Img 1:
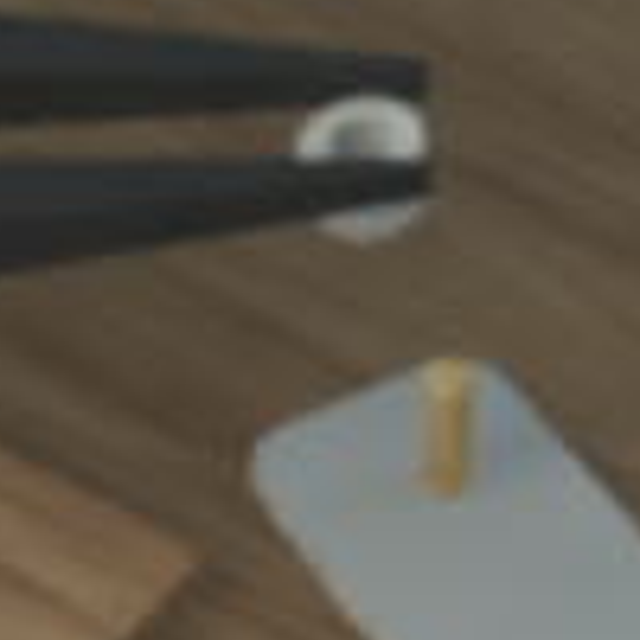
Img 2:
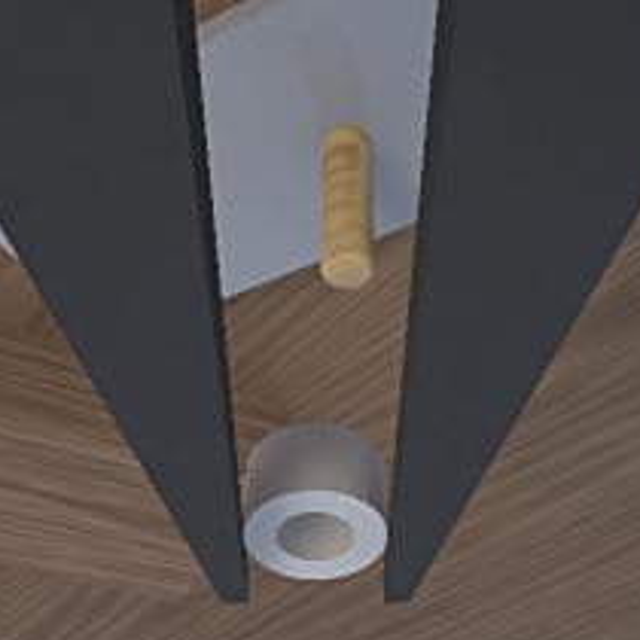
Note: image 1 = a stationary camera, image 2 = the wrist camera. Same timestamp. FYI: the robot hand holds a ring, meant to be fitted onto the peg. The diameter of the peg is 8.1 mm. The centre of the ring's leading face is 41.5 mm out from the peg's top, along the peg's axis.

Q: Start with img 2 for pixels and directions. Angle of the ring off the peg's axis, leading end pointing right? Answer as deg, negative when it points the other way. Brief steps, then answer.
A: Leading end at [315, 469]
10 mm back along its center line: [315, 530]
If it were straight, that would be at [315, 537]
The difference has a component of 0.2 px right
At about 7.83 px/mm, that's 0.2 / 7.83 = 0.0 mm
Its back end leans asin(0.0 / 10) = 0° that way
Answer: 0
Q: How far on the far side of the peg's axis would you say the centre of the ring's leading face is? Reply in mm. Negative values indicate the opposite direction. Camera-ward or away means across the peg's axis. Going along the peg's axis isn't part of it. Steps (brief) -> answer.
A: Img 2: leading end at [315, 469], peg at [348, 273]
Img 1: leading end at [371, 197], peg at [449, 374]
Let g be the gap along the axis, d the offset away from img 2's camera, and s the offset to the right in img 2
s ≈ -4.7 mm
In img 2 it looks 24.1 mm out along the axis: 0.78 g + 0.63 d + 0.01 s = 24.1
In img 1 it looks -12.6 mm across the axis (right is positive): 1.0 d - 0.08 s = -12.6
Solving: g = 41.4 mm, d = -13.0 mm
Answer: -13.0
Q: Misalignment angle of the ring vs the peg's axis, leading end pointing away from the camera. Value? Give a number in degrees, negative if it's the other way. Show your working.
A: If it were straight, the ring would be seen about 59° from end-on
It's seen about 50° from end-on
Its back end leans 59 - 50 = 9° towards the camera, so its leading end points away from the camera
Answer: 9
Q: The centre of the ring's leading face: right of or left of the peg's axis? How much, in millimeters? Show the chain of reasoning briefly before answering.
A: Leading end at [315, 469], peg at [348, 273]
Gap along the axis ≈ 41.5 mm
Pushed straight on, it lands at [316, 213]
Its miss has a component of 32.0 px left
Scale that way ≈ 6.82 px/mm
Offset = 32.0 / 6.82 = 4.7 mm
Answer: 4.7 mm left
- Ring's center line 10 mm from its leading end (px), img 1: [360, 146]
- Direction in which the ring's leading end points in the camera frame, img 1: [0.16, 0.61, 0.78]
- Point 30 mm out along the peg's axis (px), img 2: [349, 446]
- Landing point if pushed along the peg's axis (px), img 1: [368, 397]
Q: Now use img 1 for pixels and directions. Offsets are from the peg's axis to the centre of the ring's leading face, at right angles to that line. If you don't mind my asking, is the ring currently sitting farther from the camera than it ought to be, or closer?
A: closer
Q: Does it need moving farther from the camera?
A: Yes.
